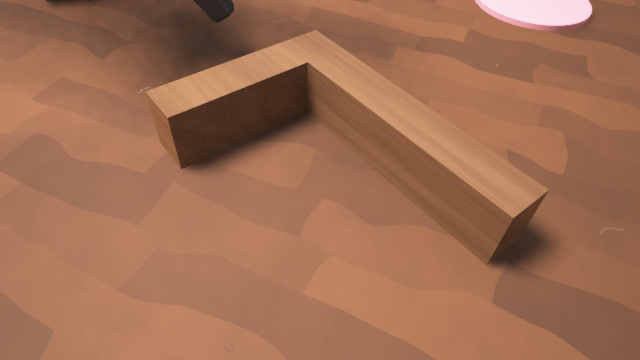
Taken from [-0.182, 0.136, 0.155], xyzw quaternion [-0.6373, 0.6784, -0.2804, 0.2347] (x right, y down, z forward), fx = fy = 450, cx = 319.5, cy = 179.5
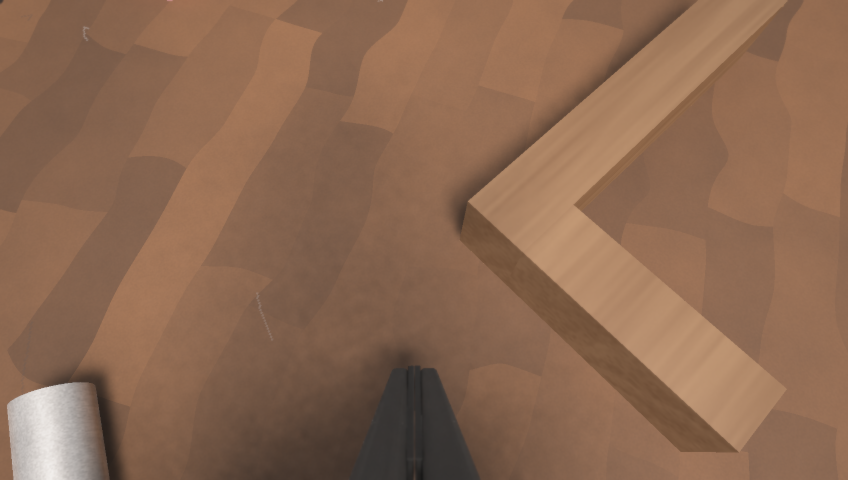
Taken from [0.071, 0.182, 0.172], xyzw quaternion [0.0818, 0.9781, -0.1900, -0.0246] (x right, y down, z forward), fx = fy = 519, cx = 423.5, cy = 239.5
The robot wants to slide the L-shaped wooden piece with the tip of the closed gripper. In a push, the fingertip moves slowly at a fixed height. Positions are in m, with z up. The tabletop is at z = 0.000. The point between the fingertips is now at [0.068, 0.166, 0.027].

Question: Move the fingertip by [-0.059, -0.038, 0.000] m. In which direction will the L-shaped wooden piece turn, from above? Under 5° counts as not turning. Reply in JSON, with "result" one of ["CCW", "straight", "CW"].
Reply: {"result": "straight"}
